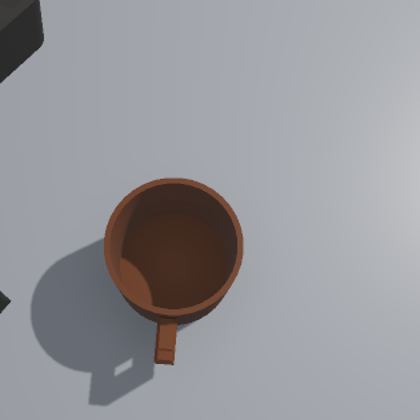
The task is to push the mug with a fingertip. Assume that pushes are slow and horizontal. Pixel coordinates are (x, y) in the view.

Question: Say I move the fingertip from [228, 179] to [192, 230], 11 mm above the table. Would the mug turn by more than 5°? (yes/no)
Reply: no
